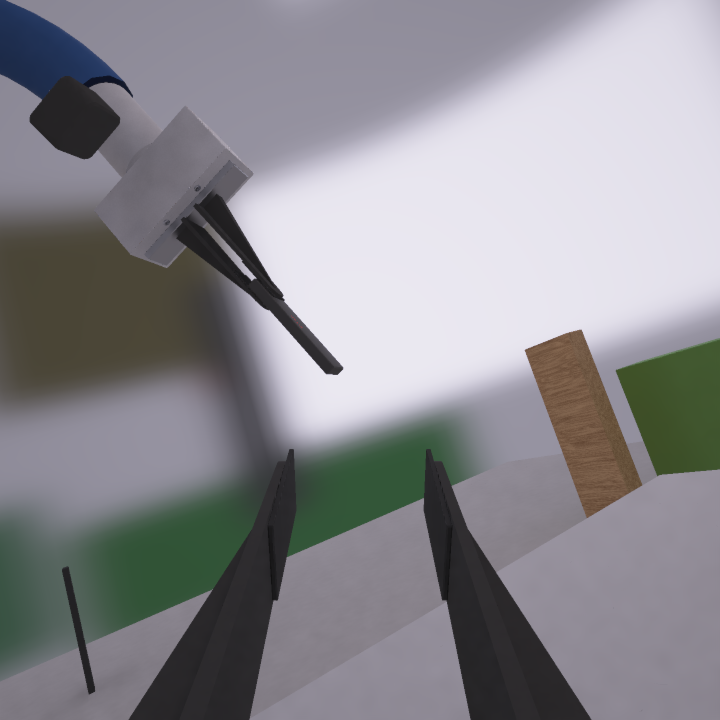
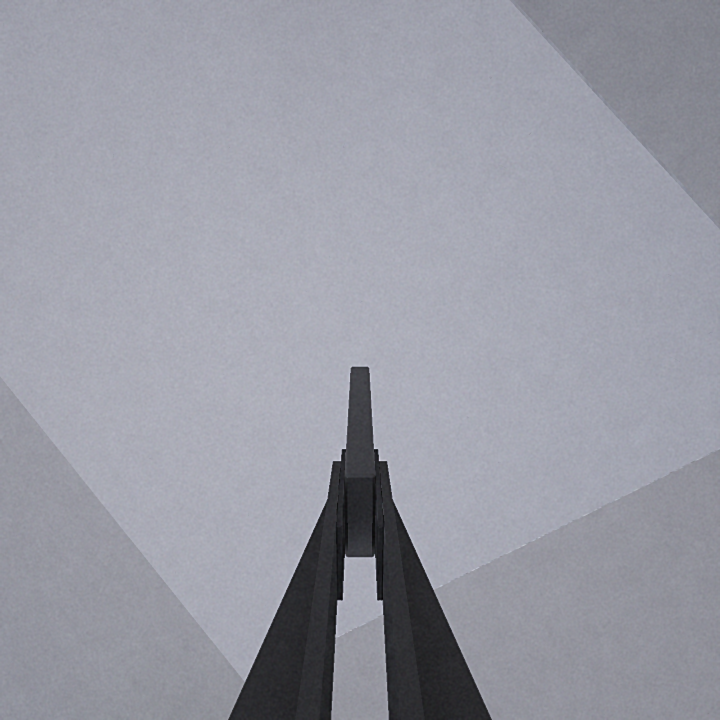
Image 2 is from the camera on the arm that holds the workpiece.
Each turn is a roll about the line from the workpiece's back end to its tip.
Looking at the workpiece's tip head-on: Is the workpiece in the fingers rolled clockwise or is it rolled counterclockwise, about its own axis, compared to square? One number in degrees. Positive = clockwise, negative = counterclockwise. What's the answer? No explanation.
0

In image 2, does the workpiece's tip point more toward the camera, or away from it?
away
